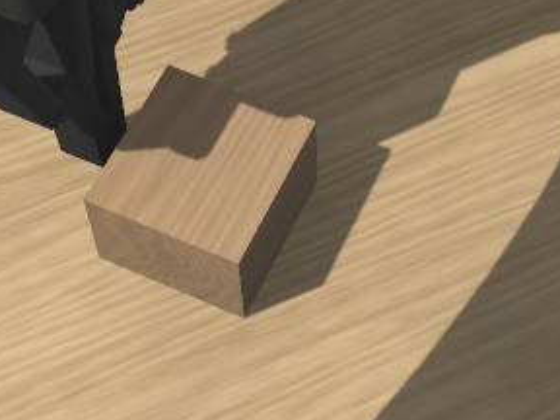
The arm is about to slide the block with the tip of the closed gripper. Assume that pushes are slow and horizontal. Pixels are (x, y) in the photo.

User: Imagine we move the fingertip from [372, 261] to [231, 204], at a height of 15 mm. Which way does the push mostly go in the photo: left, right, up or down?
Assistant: left

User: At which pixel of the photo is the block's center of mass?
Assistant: [205, 190]

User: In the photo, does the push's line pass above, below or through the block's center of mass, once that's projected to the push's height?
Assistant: Through it

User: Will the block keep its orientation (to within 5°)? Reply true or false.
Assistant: true
